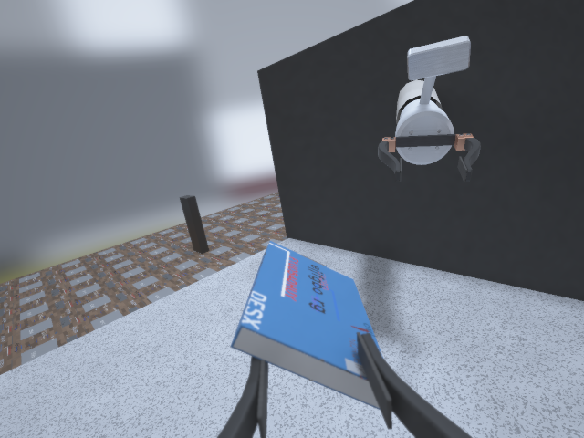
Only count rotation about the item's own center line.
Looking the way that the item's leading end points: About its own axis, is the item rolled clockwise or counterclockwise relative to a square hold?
clockwise
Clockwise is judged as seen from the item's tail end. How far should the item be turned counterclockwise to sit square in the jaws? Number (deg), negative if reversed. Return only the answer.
30.7
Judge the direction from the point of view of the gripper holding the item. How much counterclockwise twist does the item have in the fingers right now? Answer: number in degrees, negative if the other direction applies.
-30.7
